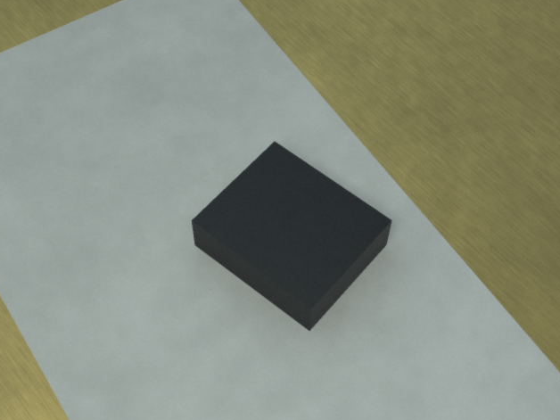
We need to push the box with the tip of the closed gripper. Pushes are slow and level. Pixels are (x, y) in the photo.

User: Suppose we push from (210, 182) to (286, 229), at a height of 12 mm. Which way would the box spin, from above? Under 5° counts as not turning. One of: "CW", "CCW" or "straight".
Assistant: straight
